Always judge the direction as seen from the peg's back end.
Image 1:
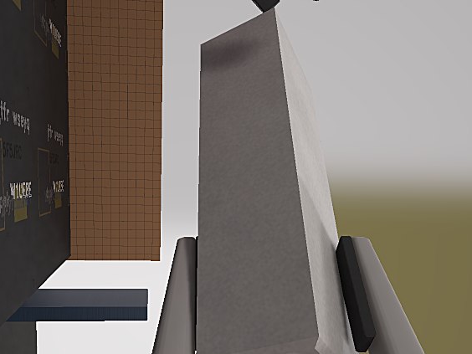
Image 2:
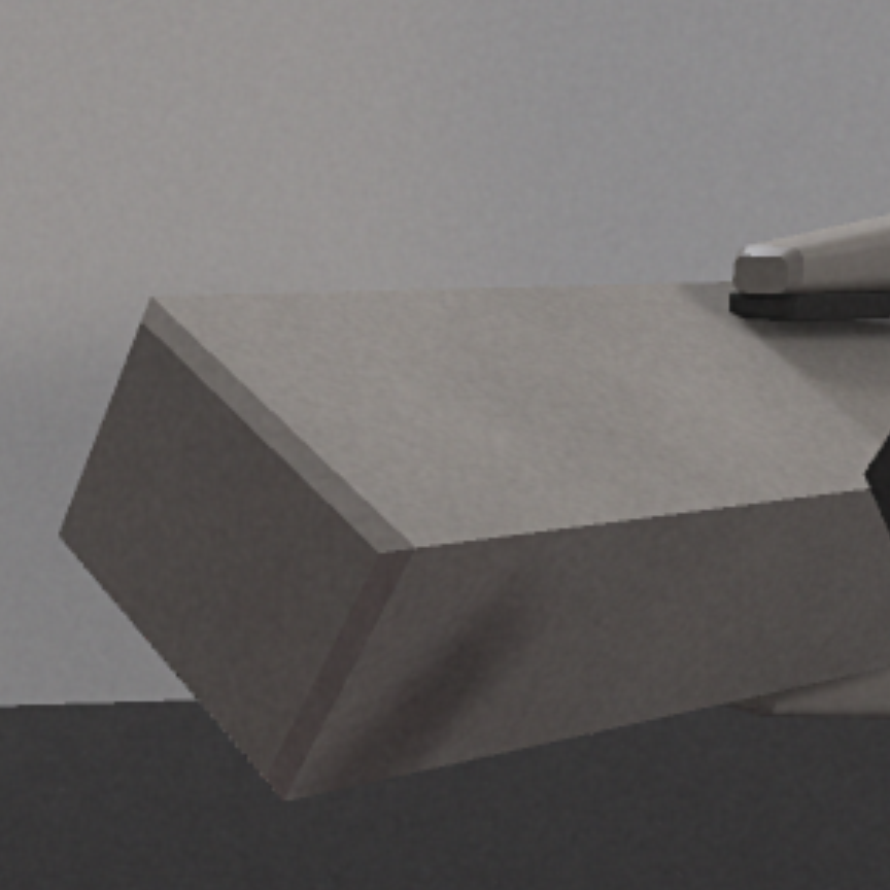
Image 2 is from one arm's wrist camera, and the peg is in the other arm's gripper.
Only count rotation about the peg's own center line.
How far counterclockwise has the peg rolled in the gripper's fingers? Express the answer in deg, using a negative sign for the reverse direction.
29
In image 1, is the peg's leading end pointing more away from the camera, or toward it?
away
